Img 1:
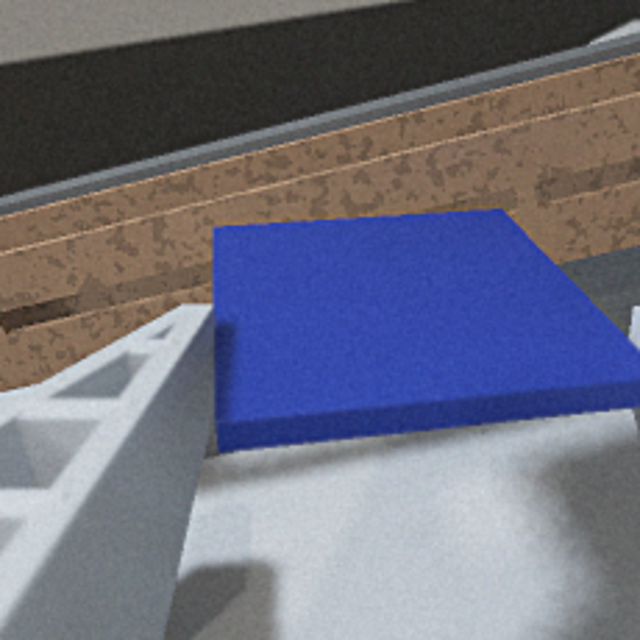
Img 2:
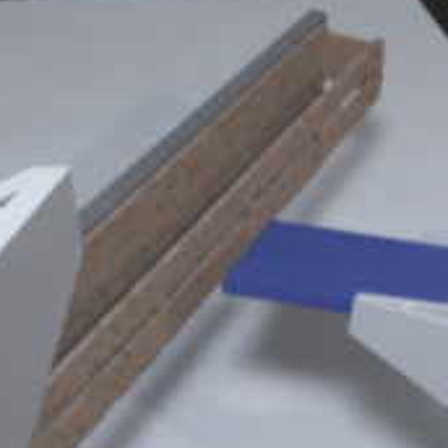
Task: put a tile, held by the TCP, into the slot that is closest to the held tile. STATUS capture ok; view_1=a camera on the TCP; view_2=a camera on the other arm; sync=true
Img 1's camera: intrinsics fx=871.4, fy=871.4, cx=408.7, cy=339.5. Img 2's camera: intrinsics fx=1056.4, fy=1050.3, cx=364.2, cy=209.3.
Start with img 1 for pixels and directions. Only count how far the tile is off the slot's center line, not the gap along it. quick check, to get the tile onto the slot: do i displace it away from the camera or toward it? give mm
away from the camera, 6.3 mm

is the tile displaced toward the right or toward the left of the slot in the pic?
toward the left

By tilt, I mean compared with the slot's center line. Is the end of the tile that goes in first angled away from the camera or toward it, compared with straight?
away

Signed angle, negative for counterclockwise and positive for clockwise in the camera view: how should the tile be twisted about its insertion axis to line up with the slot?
-15°

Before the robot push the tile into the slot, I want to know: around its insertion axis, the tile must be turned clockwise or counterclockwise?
Counterclockwise

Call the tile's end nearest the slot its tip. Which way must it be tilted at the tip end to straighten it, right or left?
right

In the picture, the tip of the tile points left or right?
left

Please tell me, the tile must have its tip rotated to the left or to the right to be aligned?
To the right.
